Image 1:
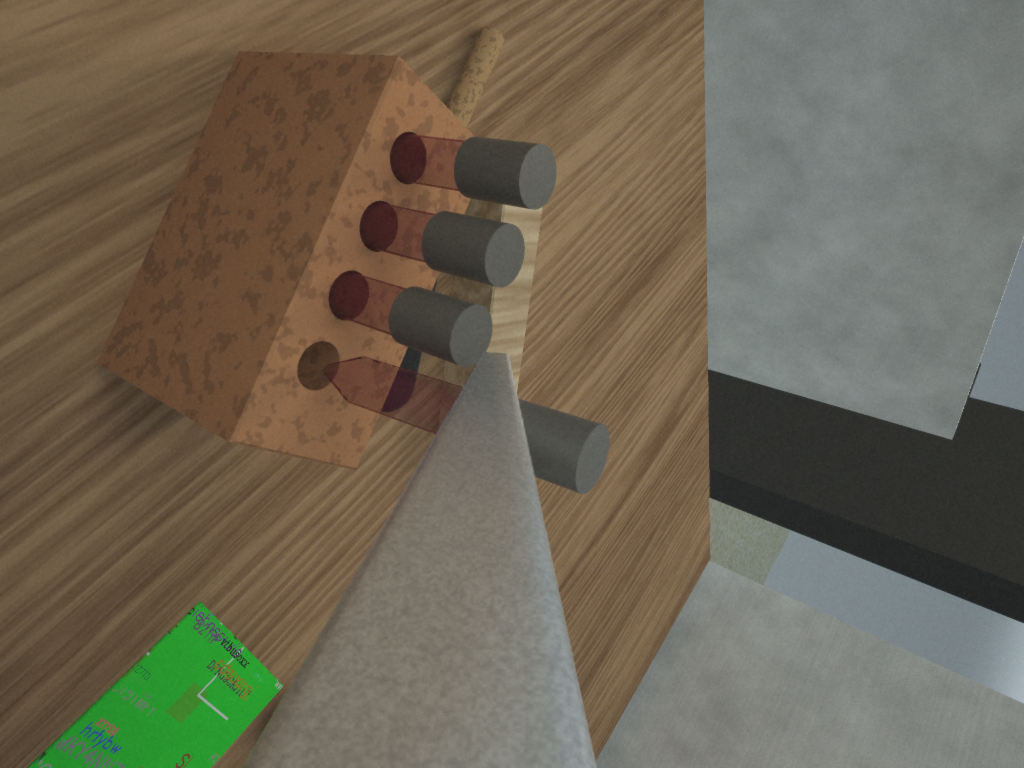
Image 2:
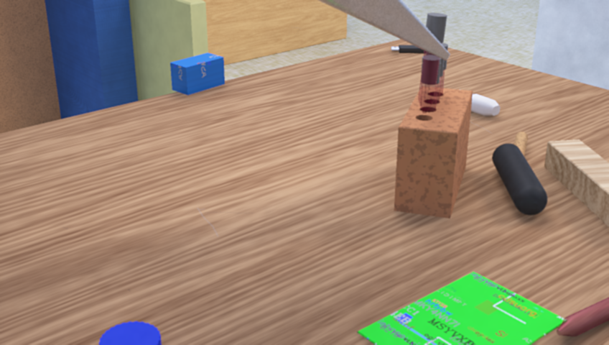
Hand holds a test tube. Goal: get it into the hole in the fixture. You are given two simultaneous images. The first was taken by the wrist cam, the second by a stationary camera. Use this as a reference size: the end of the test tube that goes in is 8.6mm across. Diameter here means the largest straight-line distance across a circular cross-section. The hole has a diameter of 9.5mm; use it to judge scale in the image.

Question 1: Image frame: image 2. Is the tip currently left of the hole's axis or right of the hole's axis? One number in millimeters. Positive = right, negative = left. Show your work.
Tip at x=424, y=113, hole at x=424, y=117
Gap along the axis ≈ 2.7 mm
Pushed straight in, it lands at x=423, y=117
Its miss has a component of 0.1 px left
Scale that way ≈ 1.84 px/mm
Offset = 0.1 / 1.84 = 0.1 mm
=> -0.1
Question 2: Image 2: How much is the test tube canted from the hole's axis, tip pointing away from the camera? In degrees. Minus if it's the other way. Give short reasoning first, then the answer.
If it were straight, the test tube would be seen about 70° from end-on
It's seen about 73° from end-on
Its back end leans 73 - 70 = 3° farther from the camera, so its tip points closer to the camera
=> -3
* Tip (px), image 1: x=328, y=369
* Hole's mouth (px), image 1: x=319, y=366
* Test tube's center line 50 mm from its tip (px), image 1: x=569, y=451
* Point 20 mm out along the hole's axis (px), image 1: x=394, y=398
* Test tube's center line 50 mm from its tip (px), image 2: x=436, y=22
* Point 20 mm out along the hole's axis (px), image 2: x=426, y=82
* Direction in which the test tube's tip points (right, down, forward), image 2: [-0.07, 0.92, 0.37]
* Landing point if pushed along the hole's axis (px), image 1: x=318, y=365
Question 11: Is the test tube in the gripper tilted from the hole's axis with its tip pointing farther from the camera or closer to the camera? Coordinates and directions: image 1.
Closer
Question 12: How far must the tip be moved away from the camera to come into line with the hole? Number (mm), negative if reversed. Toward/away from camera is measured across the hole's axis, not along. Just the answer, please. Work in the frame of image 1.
+0.1
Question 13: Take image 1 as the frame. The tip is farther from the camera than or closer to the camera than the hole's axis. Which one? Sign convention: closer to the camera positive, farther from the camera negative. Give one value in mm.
+0.1
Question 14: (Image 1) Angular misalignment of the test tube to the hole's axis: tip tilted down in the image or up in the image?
Down
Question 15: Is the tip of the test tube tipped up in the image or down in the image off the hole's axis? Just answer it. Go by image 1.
Down
